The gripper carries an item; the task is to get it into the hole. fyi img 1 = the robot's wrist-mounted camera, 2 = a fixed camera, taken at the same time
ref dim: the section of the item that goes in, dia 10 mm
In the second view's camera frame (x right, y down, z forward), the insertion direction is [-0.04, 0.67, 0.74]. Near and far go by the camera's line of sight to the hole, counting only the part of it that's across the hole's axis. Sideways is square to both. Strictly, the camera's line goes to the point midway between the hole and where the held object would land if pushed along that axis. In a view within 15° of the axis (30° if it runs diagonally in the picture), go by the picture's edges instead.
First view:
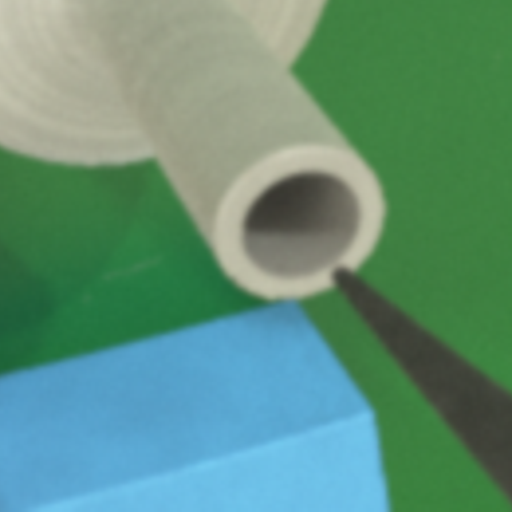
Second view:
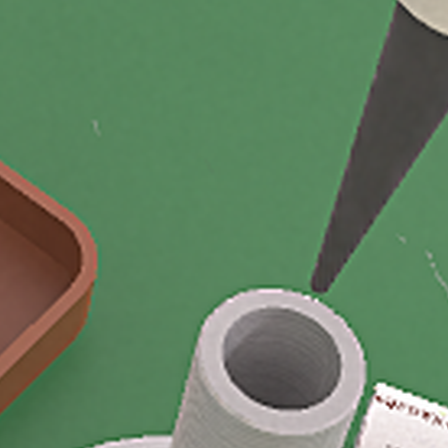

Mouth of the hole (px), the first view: (301, 225)
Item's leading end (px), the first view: (340, 274)
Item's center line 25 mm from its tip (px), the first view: (474, 407)
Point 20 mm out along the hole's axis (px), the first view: (379, 330)
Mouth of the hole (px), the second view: (281, 358)
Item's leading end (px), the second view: (319, 285)
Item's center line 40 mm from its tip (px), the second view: (424, 64)
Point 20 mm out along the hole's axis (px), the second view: (315, 251)
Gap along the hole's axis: 12.5 mm
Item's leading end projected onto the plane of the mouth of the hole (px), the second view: (298, 350)
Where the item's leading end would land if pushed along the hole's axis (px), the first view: (293, 210)

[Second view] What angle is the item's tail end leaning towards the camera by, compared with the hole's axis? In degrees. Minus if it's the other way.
3

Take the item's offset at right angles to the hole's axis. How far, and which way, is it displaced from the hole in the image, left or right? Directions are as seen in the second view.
1.4 mm right

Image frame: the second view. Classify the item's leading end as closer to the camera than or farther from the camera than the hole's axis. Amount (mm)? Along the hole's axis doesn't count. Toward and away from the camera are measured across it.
Farther, 1.6 mm

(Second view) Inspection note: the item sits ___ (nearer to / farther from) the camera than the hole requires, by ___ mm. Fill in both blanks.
Farther from, 1.6 mm

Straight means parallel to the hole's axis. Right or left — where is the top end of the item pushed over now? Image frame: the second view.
It is pushed over to the right.
